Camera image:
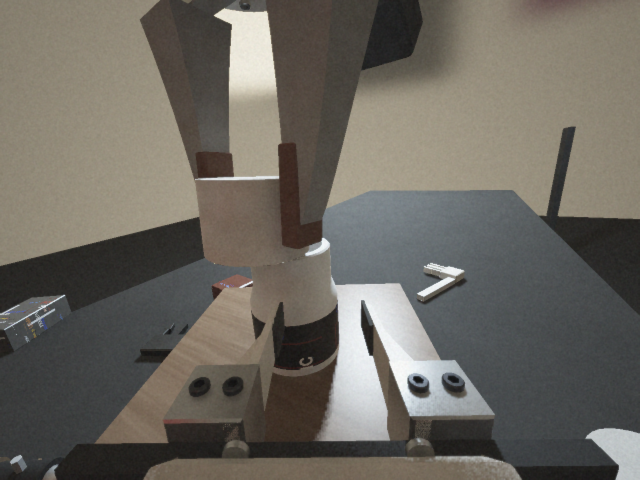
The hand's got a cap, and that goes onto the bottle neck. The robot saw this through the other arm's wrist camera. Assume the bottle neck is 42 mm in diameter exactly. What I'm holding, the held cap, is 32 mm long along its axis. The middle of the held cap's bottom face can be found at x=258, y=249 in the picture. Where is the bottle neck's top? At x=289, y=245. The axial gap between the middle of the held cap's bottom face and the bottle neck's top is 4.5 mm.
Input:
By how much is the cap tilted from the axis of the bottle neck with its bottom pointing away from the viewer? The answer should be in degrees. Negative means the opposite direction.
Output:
-1

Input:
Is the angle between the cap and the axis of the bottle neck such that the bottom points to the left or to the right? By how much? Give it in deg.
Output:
Left, 3°

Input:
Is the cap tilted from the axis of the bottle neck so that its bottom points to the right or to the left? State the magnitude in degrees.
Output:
Left, 3°

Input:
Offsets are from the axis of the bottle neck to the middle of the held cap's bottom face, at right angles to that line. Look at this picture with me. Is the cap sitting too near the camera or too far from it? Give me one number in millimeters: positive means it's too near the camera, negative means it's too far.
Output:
+15.5 mm
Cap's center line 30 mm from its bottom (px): x=254, y=181
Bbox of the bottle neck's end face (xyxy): [250, 234, 327, 259]
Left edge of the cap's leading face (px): x=205, y=252
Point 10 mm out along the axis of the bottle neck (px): x=287, y=226
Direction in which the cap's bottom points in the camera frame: [0.01, 0.97, 0.25]
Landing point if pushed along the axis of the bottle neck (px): x=259, y=258
